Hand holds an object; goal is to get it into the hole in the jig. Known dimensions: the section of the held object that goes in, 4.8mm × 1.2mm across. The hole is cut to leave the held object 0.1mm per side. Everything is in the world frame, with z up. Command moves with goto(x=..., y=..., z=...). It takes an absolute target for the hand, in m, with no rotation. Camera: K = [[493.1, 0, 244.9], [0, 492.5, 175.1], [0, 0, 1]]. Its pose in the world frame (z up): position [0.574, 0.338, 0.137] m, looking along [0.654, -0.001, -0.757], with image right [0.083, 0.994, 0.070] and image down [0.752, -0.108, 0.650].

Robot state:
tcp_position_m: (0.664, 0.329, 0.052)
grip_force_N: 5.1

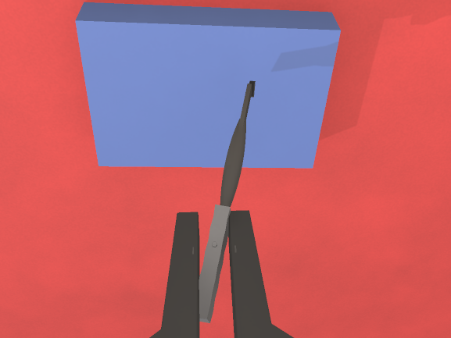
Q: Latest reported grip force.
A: 5.1 N

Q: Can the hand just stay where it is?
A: goto(x=0.664, y=0.329, z=0.052)

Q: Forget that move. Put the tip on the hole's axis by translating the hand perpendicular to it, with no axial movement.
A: goto(x=0.668, y=0.330, z=0.052)
